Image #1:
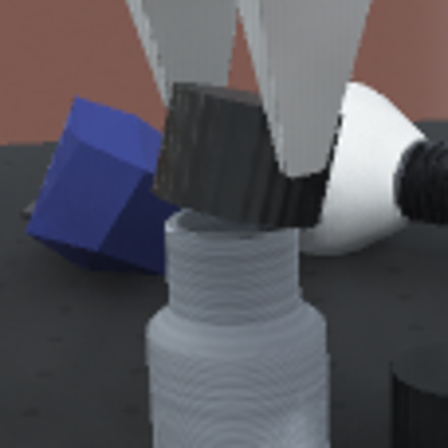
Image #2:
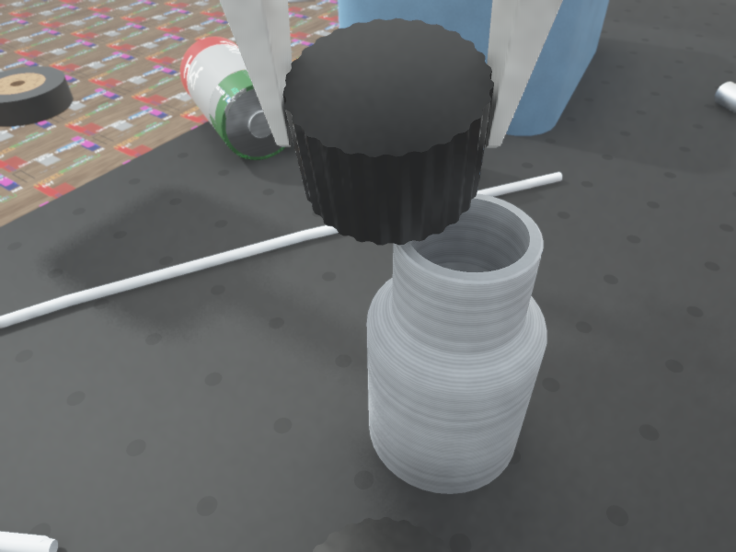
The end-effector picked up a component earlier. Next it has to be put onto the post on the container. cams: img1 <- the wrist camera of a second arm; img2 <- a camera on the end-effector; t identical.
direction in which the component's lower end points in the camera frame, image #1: [-0.17, 0.96, 0.23]
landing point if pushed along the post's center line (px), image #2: (390, 205)
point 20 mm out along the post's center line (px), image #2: (481, 129)
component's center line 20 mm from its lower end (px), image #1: (257, 101)
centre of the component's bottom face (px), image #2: (391, 174)
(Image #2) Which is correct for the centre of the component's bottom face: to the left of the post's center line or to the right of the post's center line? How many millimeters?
left, 14.4 mm
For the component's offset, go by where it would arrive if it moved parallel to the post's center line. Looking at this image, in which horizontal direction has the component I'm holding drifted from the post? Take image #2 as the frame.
To the left.
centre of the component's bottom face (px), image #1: (234, 206)
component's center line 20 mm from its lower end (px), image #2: (386, 83)
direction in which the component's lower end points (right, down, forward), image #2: [0.06, 0.54, 0.84]
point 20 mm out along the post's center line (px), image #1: (226, 120)
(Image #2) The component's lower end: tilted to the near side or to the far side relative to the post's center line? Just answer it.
far side
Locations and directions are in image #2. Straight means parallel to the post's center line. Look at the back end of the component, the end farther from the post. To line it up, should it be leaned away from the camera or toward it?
Away
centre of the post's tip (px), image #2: (467, 231)
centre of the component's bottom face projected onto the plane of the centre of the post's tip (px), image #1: (236, 241)
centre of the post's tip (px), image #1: (230, 218)
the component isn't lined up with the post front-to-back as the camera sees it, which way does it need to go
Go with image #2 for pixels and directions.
forward, toward the camera
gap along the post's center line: 6.9 mm
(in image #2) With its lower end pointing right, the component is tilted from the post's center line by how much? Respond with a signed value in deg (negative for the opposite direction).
+1
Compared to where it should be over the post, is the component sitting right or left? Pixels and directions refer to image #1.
right
